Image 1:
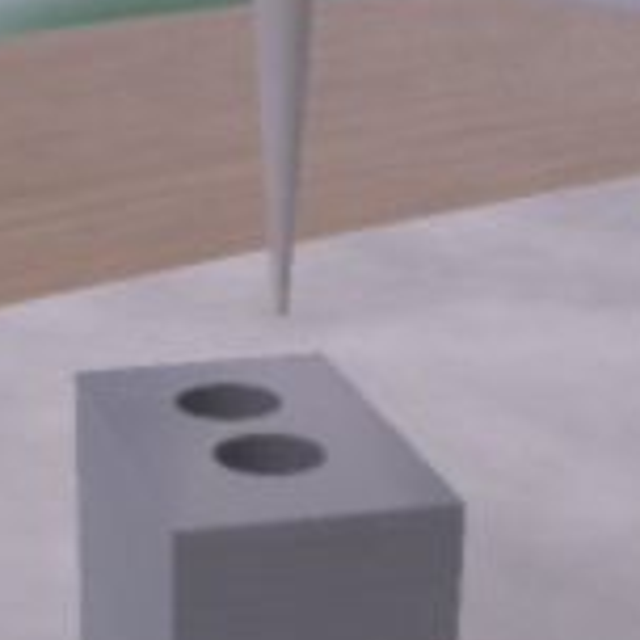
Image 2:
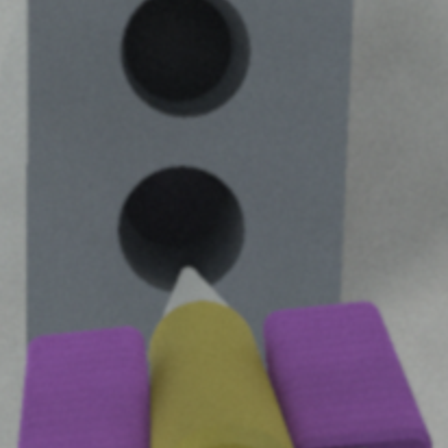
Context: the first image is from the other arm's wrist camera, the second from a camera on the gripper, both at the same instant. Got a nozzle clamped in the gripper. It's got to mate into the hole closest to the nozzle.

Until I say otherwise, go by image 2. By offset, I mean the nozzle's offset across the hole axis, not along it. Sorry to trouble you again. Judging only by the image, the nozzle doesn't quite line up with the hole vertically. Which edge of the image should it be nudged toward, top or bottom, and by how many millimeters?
Top, 2.8 mm
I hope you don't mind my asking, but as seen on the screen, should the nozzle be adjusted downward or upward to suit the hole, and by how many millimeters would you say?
Upward, 2.8 mm
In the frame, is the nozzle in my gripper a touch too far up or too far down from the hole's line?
down
